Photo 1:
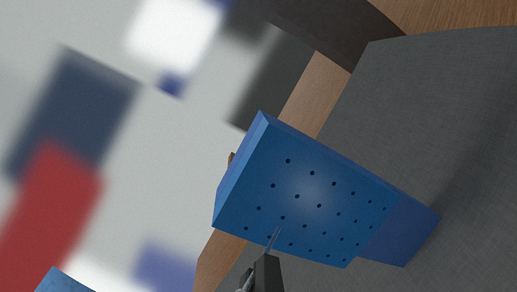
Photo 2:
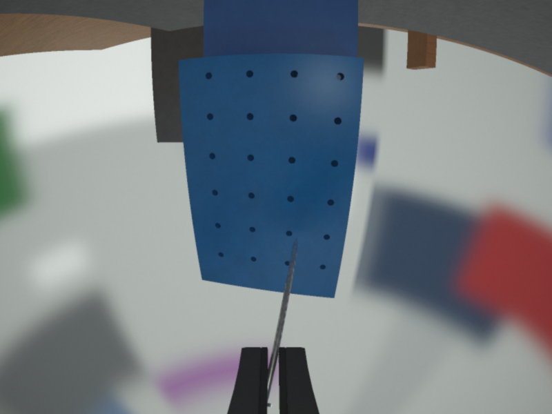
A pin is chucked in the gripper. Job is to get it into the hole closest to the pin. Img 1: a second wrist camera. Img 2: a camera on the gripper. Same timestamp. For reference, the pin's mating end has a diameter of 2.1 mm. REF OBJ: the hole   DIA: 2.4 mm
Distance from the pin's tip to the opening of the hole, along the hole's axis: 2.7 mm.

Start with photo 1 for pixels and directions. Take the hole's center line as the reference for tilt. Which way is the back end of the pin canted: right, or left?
It's canted left.
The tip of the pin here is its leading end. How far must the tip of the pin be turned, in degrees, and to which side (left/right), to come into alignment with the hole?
16.6 degrees, left
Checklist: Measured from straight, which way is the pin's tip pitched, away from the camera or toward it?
The tip is pitched 19.1° away from the camera.
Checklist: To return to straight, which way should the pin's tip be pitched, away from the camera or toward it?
The tip should be pitched 19.1° toward the camera.
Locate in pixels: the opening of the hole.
(282, 217)
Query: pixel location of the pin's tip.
(280, 225)
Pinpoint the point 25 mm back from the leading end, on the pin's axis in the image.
(268, 247)
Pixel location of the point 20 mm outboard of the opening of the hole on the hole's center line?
(290, 242)
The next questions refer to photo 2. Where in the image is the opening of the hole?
(289, 233)
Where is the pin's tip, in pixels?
(296, 238)
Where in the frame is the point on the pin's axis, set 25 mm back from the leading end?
(284, 302)
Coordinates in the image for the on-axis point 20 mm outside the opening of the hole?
(280, 266)
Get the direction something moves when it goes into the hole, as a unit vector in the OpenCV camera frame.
[0.19, -0.43, 0.88]
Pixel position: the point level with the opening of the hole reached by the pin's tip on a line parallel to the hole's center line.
(297, 234)
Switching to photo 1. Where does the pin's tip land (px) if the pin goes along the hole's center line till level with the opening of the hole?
(279, 222)
